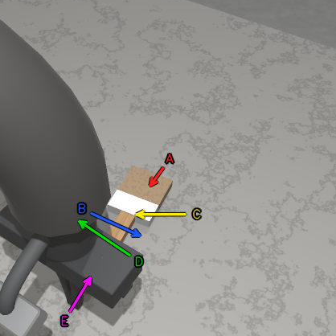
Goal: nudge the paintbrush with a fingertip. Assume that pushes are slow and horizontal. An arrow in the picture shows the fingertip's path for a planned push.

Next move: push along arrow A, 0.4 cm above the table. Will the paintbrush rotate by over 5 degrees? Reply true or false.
false
